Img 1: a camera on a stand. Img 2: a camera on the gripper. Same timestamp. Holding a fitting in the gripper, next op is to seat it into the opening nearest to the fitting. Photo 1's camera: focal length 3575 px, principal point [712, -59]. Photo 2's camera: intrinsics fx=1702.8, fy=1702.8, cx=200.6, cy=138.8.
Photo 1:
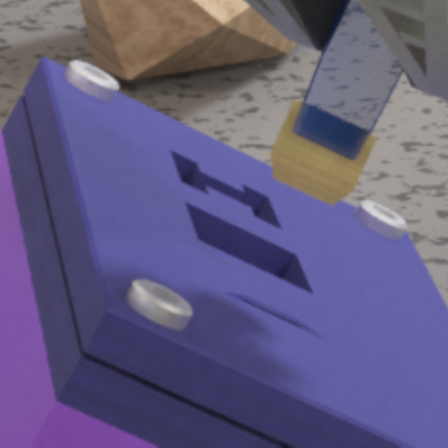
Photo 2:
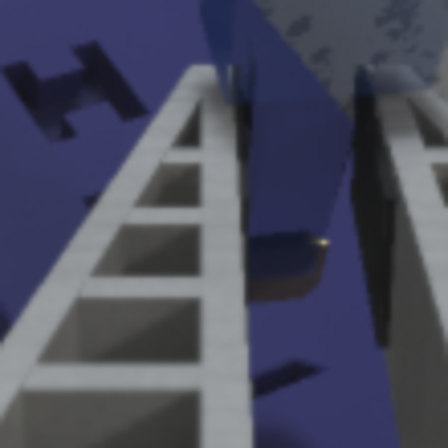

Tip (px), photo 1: [303, 191]
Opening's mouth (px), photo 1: [273, 312]
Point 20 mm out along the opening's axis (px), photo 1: [367, 144]
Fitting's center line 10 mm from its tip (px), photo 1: [343, 103]
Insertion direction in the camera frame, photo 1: [-0.49, 0.87, 0.08]
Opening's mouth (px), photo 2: [276, 377]
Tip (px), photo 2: [266, 297]
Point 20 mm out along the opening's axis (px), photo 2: [321, 250]
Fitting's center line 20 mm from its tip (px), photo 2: [294, 154]
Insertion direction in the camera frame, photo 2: [-0.17, 0.68, 0.71]
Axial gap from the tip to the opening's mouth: 12 mm
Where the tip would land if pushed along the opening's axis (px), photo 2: [242, 372]
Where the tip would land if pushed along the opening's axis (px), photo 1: [246, 294]
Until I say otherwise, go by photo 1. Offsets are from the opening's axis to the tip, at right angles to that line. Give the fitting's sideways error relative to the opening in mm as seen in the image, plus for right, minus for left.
-3 mm
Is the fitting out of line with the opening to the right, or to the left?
left
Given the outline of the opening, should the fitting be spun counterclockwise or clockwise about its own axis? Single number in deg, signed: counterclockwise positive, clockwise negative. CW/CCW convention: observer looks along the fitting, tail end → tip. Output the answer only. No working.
20
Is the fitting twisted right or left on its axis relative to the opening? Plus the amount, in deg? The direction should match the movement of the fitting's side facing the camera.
20 degrees left
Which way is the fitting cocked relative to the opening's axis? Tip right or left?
Right
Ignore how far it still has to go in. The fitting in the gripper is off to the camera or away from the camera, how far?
Away from the camera, 1 mm.
